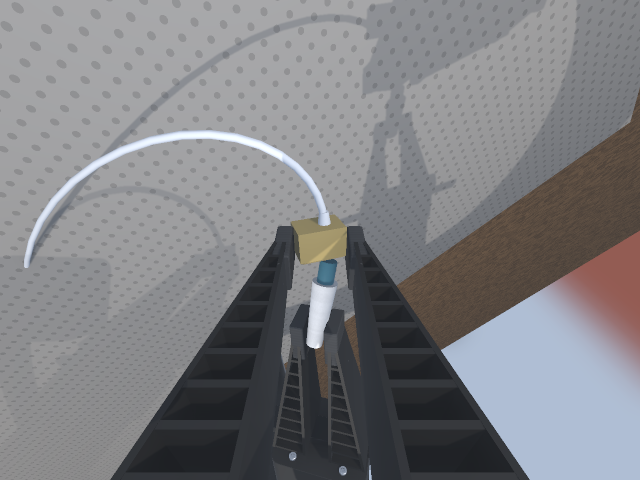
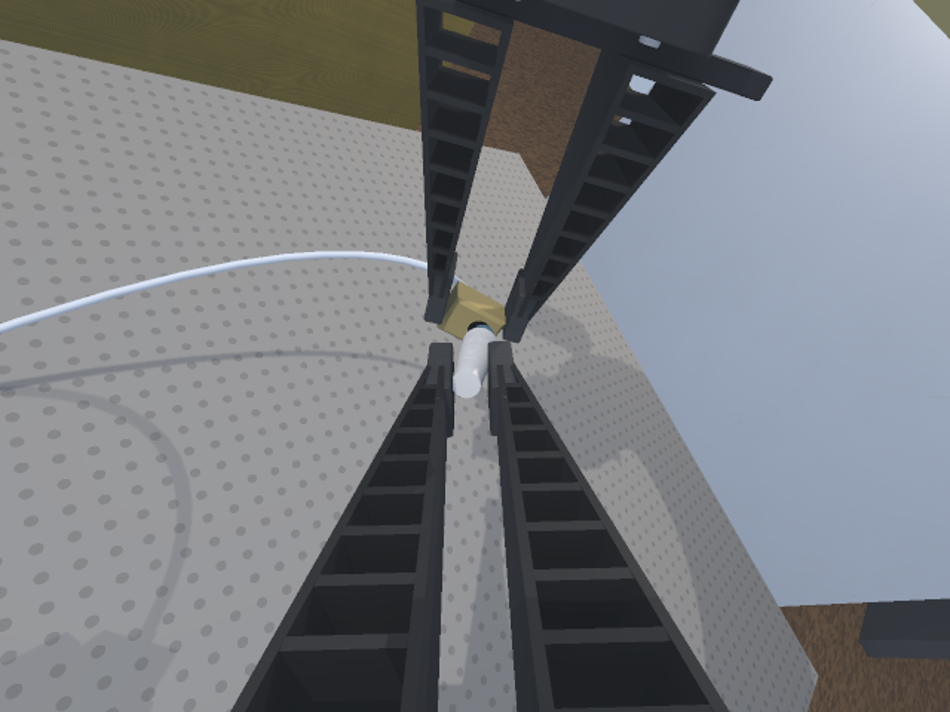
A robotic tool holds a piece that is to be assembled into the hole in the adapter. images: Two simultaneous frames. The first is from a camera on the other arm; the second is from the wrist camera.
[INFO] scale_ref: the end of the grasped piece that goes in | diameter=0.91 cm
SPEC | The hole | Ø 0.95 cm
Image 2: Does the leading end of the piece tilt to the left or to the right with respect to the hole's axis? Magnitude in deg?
right, 7 deg
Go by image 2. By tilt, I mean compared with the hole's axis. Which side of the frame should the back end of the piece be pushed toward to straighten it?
Right
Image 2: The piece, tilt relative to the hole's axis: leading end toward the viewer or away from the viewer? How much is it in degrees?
away, 15 deg
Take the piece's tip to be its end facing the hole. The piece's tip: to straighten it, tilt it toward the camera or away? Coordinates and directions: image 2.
Toward, by 15°.
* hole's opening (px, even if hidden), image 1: [325, 252]
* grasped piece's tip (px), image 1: [328, 260]
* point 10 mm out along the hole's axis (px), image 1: [326, 269]
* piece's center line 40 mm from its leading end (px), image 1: [316, 328]
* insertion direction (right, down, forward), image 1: [-0.04, -0.89, -0.46]
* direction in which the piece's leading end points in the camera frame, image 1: [0.16, -0.95, -0.26]
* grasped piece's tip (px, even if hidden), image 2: [483, 335]
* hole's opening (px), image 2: [478, 330]
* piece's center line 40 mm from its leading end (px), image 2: [470, 372]
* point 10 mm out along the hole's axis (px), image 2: [479, 344]
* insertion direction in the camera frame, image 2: [-0.02, -0.57, 0.82]
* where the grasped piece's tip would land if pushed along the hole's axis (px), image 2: [483, 329]
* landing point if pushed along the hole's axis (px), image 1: [328, 253]
